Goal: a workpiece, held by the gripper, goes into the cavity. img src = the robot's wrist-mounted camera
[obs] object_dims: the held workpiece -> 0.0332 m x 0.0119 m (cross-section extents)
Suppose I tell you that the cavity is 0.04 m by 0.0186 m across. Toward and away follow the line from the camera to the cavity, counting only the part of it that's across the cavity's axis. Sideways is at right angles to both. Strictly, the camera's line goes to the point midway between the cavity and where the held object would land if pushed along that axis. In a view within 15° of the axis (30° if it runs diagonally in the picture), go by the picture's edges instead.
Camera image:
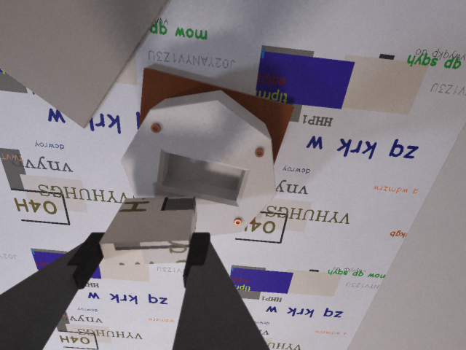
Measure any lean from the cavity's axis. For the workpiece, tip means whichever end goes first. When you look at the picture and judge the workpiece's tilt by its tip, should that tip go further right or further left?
The tip should go further right.
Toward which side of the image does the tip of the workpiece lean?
Left
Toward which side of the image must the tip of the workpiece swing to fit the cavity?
Right
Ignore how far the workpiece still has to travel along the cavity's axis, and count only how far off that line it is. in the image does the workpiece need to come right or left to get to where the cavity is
right
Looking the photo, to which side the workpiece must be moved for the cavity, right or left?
Right
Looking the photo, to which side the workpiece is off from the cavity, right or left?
Left
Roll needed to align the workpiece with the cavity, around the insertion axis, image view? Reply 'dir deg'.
cw 14
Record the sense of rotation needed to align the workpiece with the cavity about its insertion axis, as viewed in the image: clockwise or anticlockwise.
clockwise
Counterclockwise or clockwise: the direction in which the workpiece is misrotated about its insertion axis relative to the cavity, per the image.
counterclockwise
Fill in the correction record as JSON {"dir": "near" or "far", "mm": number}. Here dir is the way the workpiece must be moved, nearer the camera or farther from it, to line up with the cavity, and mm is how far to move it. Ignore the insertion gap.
{"dir": "near", "mm": 17.7}
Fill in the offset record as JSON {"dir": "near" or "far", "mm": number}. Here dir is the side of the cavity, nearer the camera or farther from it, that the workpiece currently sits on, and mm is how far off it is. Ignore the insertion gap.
{"dir": "far", "mm": 17.7}
